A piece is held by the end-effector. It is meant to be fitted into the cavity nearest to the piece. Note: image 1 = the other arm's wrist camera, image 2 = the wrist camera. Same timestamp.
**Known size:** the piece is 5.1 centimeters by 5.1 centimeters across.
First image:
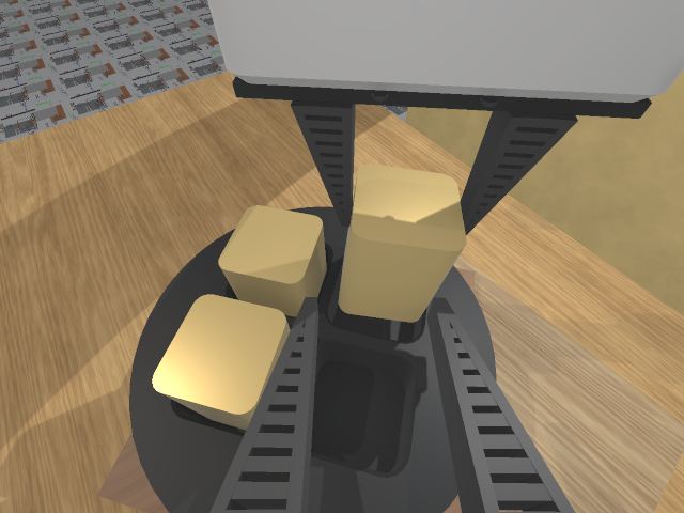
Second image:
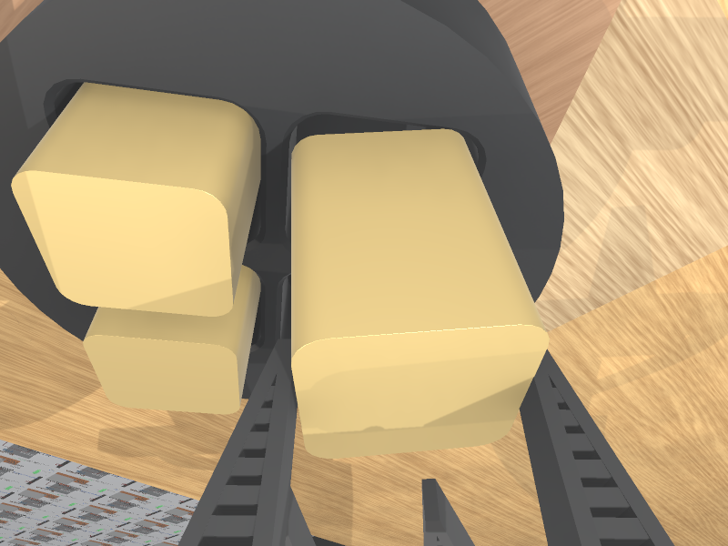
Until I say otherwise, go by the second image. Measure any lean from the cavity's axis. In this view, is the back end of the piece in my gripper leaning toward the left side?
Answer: No
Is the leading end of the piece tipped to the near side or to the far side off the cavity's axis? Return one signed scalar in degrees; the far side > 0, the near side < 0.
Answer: 2
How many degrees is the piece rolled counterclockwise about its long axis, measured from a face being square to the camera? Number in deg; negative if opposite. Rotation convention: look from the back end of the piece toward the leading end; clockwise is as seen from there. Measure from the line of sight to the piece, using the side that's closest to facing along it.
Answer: -10
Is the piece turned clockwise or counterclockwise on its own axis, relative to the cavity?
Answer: Counterclockwise
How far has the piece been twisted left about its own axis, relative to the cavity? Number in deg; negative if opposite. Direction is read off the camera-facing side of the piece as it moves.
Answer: 8
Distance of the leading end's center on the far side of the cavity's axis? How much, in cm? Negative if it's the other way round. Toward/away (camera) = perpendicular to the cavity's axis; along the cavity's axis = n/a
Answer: -0.42
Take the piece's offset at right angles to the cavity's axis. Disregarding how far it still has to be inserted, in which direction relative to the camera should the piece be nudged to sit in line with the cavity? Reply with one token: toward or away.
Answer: away
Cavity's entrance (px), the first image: [379, 291]
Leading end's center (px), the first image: [381, 281]
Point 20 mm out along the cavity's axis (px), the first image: [381, 275]
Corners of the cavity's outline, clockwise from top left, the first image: [345, 247], [428, 264], [419, 344], [323, 322]
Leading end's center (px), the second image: [378, 203]
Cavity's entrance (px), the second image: [375, 203]
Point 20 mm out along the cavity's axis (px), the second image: [376, 246]
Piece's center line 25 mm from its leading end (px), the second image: [388, 259]
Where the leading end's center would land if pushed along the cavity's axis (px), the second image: [377, 193]
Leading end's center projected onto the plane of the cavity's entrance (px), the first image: [380, 286]
